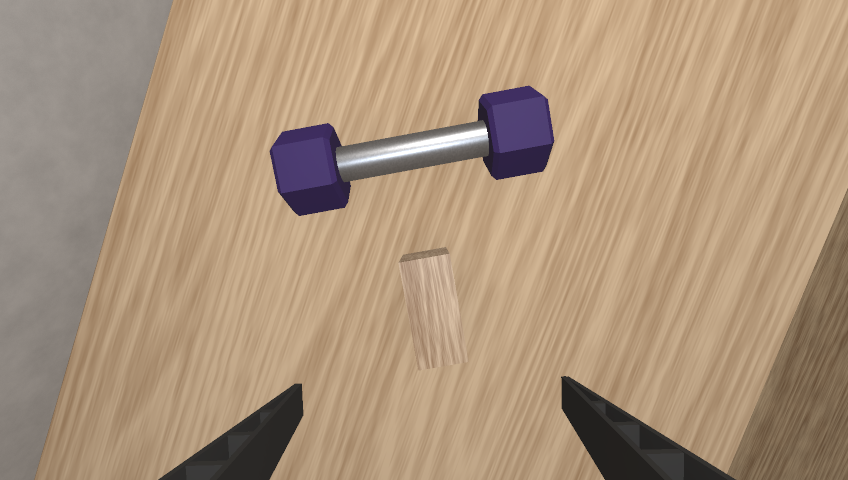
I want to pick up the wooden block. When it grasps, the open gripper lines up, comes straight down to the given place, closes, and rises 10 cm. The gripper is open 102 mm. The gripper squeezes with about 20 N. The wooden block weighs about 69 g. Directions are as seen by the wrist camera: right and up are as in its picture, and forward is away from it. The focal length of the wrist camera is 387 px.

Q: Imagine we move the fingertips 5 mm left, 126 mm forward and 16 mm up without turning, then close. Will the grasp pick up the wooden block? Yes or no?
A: Yes

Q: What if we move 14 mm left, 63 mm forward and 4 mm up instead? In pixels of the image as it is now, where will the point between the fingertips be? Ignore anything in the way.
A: (404, 343)

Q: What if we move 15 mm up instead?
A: (431, 358)

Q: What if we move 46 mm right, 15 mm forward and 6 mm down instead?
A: (536, 395)

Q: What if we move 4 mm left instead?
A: (421, 395)
